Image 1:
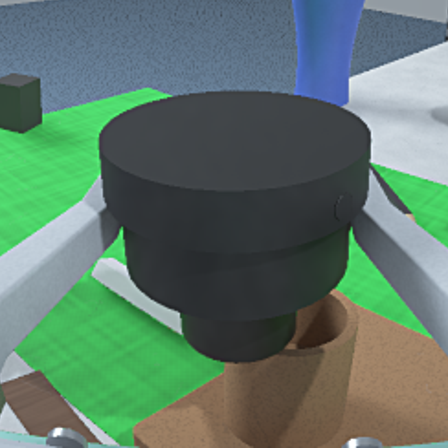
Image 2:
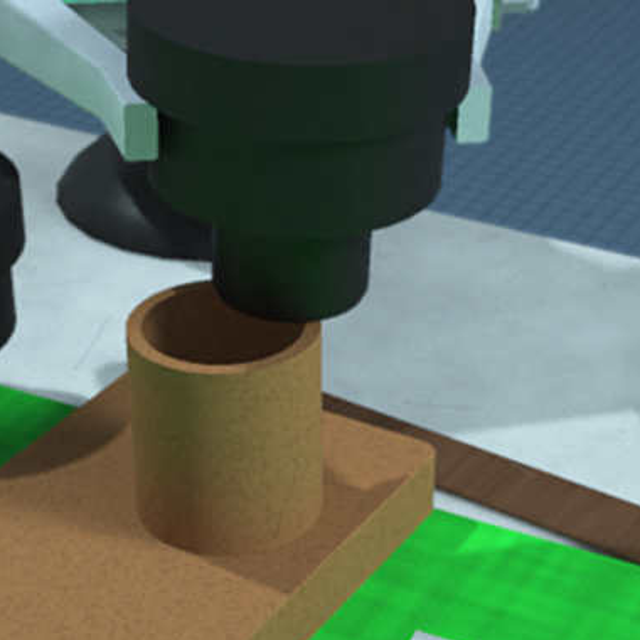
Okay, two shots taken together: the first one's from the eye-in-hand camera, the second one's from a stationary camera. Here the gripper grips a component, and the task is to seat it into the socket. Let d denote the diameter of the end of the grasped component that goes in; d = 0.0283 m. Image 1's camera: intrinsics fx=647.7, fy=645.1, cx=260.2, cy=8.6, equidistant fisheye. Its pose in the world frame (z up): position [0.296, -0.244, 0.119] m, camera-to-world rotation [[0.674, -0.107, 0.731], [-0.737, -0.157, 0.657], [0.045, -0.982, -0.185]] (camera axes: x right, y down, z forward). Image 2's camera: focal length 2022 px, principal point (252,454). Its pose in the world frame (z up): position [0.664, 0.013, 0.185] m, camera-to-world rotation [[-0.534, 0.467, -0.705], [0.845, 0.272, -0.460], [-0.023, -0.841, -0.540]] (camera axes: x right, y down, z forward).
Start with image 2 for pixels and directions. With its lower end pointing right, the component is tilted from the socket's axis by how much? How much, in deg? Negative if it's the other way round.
-3
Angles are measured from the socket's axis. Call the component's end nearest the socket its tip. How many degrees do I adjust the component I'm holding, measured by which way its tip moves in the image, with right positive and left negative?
3°
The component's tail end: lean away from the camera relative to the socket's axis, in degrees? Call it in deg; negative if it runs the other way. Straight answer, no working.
0
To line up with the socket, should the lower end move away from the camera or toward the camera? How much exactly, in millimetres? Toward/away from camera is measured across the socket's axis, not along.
Toward, 10.7 mm
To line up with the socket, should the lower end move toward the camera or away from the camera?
Toward
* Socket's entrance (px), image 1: (292,314)
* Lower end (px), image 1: (238,328)
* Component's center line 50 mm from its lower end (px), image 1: (234,146)
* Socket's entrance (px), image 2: (223,324)
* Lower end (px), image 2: (289,287)
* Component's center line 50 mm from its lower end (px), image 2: (300,20)
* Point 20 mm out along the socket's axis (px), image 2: (219,221)
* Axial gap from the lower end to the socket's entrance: 1.3 mm
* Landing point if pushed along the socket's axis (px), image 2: (289,293)
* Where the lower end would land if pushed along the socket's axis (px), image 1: (238,332)
